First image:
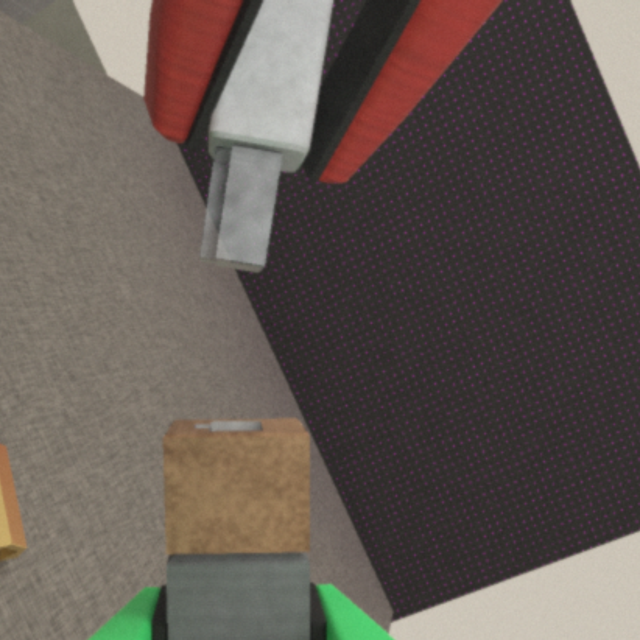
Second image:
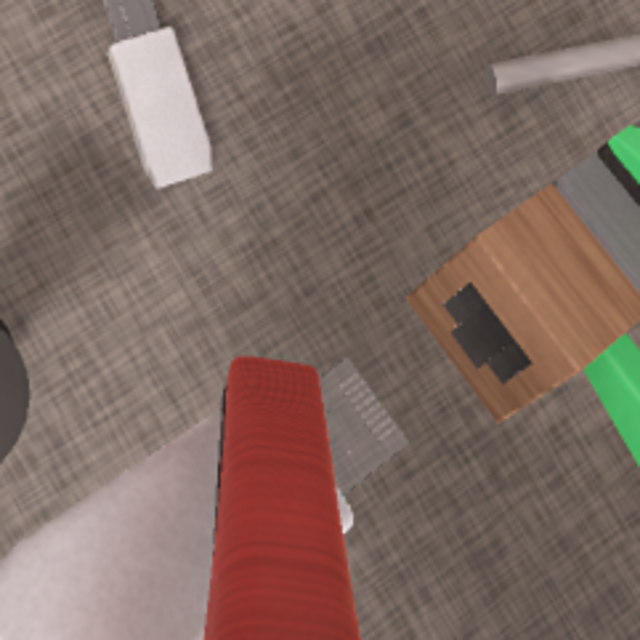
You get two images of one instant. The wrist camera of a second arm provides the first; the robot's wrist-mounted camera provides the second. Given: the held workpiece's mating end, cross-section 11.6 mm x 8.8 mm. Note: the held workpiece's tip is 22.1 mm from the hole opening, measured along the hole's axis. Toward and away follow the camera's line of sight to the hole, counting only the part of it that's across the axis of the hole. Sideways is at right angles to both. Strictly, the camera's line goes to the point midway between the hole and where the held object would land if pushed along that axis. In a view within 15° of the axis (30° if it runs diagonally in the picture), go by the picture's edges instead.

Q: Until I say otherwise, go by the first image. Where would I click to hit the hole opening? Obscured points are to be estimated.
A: x=236, y=425
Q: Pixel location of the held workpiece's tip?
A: x=238, y=266
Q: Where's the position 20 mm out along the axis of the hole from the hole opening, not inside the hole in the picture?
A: x=234, y=281
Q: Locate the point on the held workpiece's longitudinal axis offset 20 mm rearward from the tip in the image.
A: x=261, y=117
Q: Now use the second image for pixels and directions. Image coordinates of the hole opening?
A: x=486, y=333
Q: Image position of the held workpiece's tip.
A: x=363, y=411
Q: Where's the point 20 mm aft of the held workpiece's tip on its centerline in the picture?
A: x=250, y=496
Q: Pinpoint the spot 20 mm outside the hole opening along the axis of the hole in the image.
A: x=381, y=415
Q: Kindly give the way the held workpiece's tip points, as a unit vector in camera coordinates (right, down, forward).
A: [0.63, -0.22, 0.74]
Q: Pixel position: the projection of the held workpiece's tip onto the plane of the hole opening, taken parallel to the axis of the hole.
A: x=481, y=320
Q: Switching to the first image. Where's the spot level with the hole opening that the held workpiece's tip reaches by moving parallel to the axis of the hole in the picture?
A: x=240, y=424
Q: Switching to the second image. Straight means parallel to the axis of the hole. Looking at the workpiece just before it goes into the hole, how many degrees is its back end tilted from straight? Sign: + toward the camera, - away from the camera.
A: +10°
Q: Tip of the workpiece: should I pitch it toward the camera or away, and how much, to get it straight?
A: Toward, 10°
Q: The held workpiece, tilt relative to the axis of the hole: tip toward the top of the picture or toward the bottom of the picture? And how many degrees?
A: 1° down
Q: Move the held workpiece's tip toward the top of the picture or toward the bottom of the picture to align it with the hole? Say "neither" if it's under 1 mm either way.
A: Down
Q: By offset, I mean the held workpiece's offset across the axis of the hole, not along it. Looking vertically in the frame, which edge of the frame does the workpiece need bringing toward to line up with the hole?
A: The bottom edge
